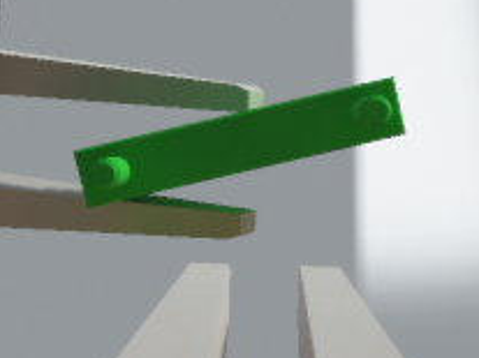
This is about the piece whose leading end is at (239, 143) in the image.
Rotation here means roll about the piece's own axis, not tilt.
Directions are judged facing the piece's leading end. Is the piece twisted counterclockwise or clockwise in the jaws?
Counterclockwise
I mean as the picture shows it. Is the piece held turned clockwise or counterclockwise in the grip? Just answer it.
Counterclockwise
